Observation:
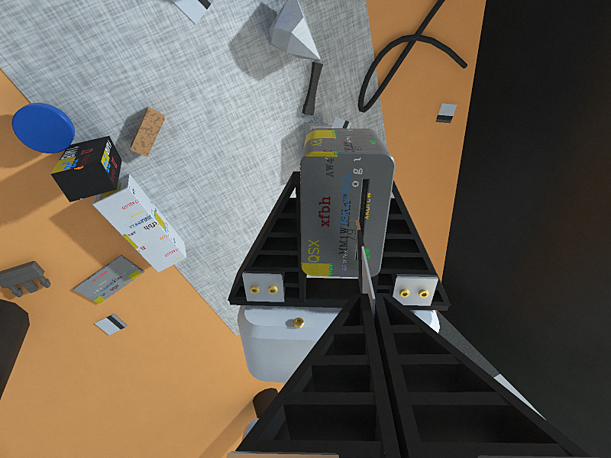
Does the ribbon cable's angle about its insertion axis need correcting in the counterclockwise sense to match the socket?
No.
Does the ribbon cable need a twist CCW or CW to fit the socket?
It needs an 8° twist CW.
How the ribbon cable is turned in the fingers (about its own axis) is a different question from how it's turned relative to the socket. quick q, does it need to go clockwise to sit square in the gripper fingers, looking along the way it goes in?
yes
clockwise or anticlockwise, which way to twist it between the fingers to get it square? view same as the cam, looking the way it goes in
clockwise
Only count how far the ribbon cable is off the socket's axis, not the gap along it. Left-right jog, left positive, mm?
-3 mm
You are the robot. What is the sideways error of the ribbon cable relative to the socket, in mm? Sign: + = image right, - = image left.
-3 mm
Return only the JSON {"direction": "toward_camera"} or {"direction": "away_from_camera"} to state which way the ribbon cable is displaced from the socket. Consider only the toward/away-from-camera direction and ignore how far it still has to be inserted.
{"direction": "away_from_camera"}
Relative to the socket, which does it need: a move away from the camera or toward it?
toward
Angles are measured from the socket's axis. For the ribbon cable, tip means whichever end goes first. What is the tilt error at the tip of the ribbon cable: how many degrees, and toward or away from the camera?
19° toward the camera
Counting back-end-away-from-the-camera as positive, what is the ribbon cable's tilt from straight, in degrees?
19 degrees
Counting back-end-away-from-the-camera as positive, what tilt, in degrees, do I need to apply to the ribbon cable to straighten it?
-19 degrees
